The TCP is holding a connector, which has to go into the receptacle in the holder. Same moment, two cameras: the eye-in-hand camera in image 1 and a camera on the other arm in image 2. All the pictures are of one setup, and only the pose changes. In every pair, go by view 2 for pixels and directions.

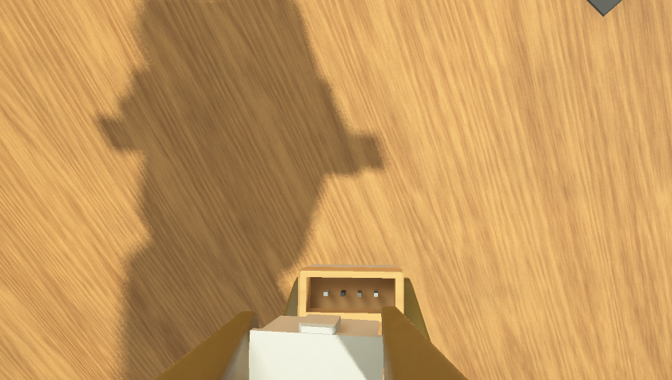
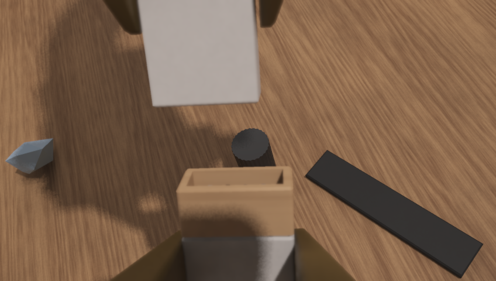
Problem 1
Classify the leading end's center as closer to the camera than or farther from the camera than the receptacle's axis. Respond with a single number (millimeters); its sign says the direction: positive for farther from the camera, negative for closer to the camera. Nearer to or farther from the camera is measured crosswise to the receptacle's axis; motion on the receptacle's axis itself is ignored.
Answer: -4.6

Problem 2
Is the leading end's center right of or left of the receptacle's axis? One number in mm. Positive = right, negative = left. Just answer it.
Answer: -3.4

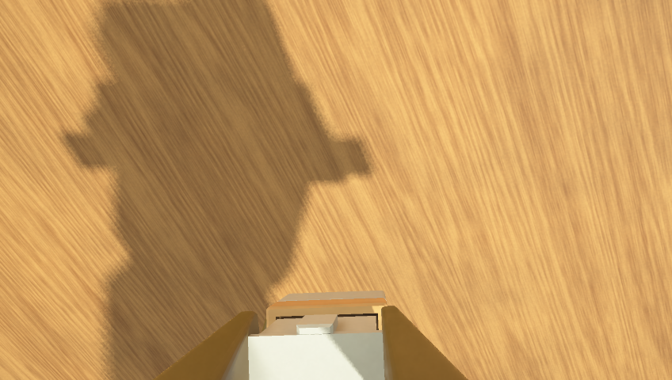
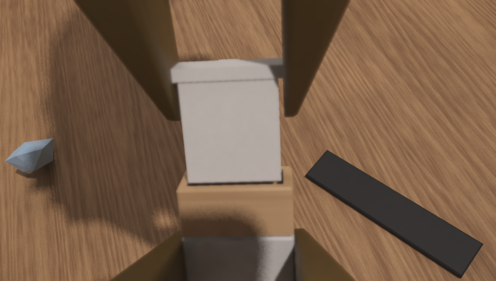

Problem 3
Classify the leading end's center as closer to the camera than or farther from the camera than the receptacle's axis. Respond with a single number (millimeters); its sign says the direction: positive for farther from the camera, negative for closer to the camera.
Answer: 0.0

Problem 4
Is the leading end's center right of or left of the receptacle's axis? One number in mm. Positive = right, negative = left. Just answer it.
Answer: 0.0
